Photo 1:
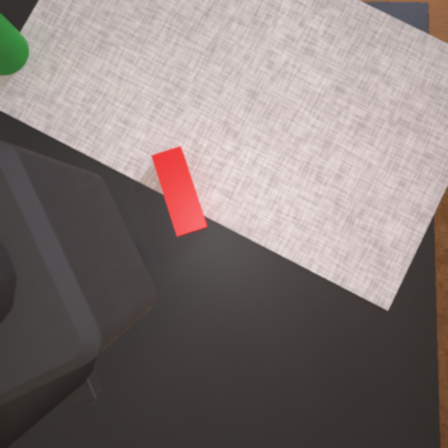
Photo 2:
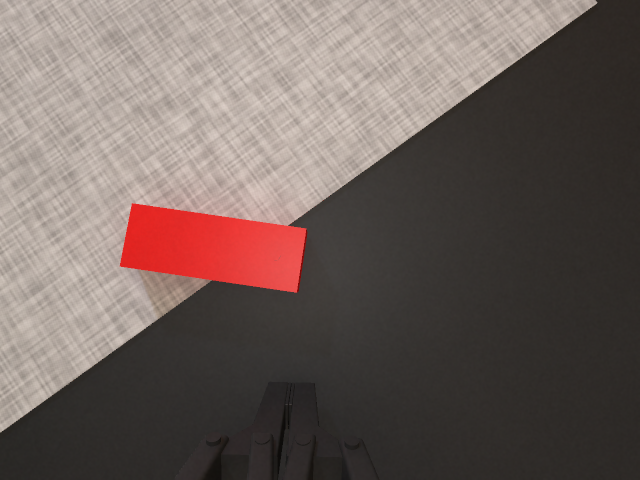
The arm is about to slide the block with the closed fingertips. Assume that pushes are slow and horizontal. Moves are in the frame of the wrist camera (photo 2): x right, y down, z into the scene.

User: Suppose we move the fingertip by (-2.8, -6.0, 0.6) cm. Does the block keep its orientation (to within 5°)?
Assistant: No.
